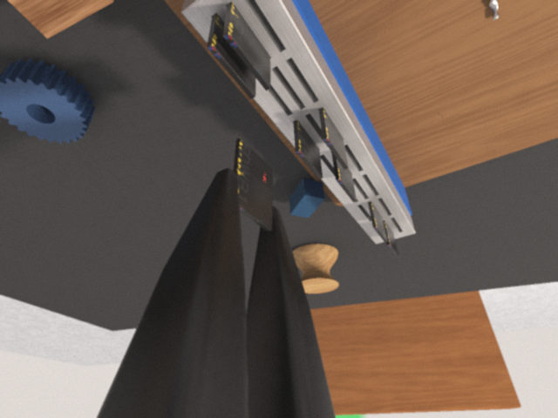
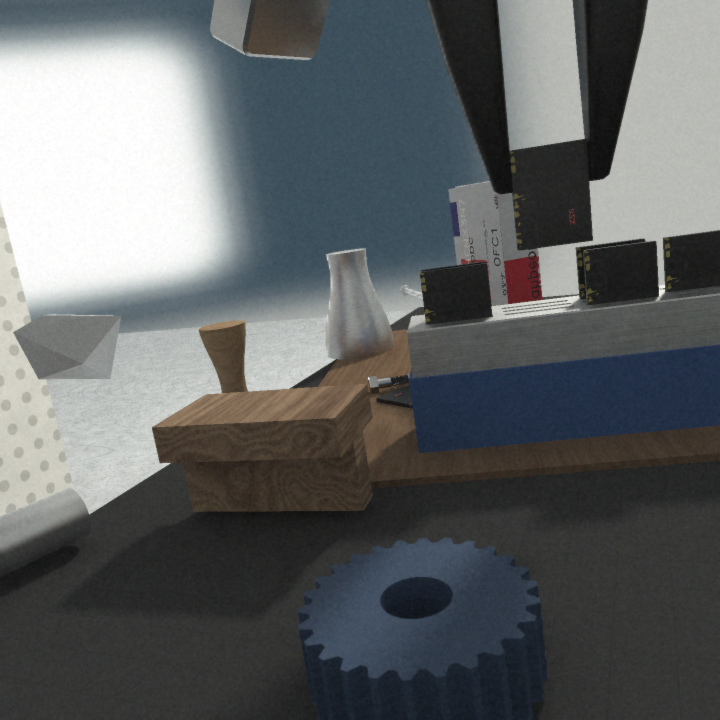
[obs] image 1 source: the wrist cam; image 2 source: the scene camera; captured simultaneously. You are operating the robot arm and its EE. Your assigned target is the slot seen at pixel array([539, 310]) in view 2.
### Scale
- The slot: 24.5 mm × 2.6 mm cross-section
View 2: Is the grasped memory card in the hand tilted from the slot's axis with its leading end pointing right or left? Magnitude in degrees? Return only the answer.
0°

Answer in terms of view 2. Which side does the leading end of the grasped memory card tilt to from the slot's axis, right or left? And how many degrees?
0°

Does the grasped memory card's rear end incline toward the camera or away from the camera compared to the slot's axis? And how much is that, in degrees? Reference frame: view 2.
1° toward

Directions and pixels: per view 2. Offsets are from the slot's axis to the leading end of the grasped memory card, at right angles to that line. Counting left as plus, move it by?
7 mm

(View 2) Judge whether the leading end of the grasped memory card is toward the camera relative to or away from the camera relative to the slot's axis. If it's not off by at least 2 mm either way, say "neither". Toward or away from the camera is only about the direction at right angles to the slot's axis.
toward
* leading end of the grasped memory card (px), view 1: [255, 155]
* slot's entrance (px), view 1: [276, 96]
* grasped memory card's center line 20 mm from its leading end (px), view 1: [253, 193]
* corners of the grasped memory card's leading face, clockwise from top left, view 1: [236, 139], [240, 137], [272, 169], [268, 171]
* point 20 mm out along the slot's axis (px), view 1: [277, 128]
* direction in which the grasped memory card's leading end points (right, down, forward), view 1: [0.00, -0.84, 0.54]
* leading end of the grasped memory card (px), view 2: [554, 245]
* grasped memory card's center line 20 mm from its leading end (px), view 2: [549, 183]
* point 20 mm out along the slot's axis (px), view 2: [534, 254]
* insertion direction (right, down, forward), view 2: [0.14, 0.97, 0.22]
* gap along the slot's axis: 24 mm
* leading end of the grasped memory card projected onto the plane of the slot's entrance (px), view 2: [560, 315]
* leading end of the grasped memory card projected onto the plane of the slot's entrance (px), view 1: [256, 117]
